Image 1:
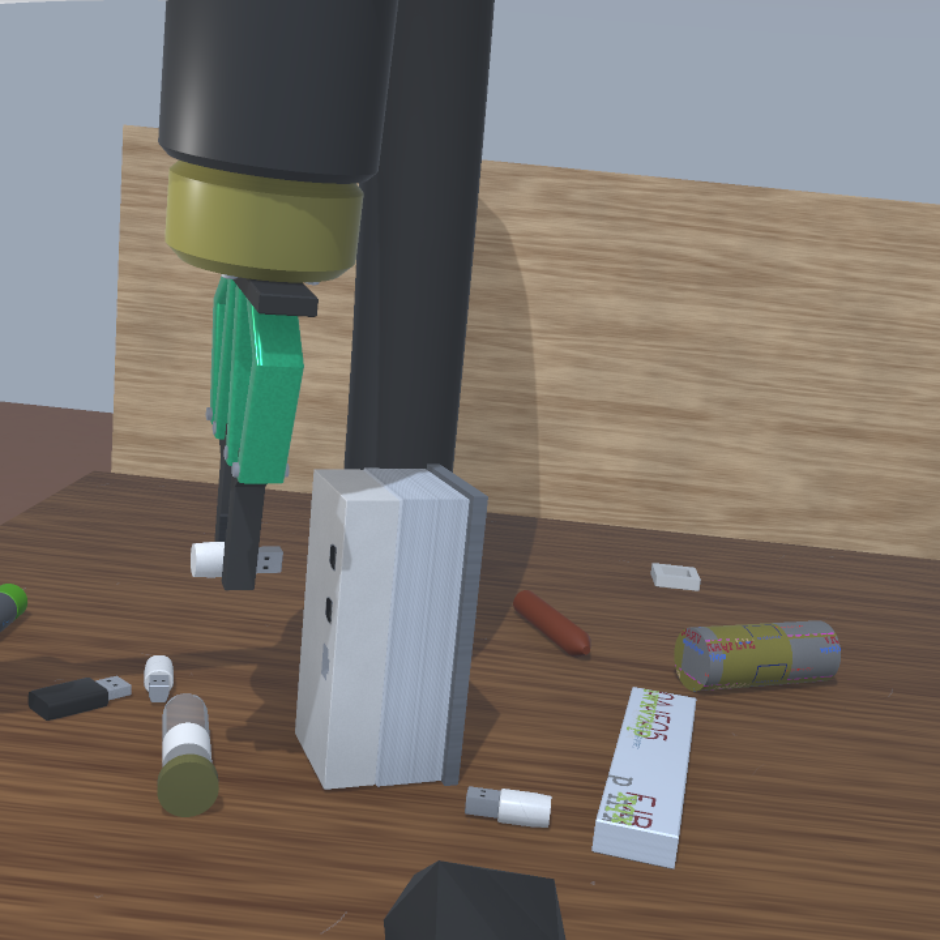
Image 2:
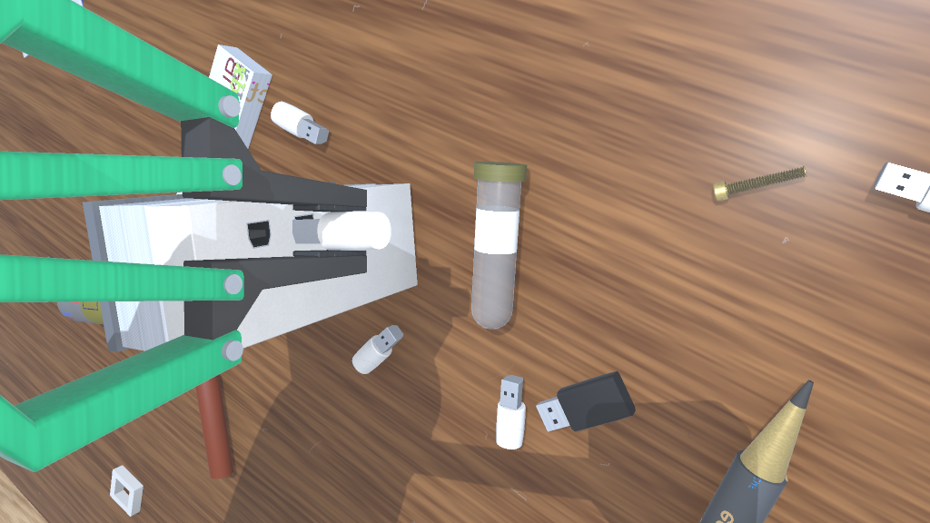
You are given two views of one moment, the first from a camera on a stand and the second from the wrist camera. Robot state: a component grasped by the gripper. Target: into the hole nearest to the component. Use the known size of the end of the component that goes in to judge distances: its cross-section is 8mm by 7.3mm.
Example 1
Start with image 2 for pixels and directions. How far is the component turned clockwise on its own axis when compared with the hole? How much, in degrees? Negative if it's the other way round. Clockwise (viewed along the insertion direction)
7.9
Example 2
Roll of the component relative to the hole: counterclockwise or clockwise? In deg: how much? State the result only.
Clockwise, 7.9°
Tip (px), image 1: (280, 557)
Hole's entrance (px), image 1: (332, 556)
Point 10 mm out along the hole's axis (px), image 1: (305, 556)
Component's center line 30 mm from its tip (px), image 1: (193, 560)
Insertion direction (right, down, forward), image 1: [0.93, 0.01, 0.37]
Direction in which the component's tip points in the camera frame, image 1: [0.92, 0.00, 0.39]
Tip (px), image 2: (301, 232)
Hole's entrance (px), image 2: (259, 234)
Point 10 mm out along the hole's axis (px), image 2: (281, 234)
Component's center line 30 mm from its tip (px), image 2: (378, 230)
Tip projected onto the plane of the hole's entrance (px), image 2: (258, 231)
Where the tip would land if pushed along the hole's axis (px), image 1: (333, 557)
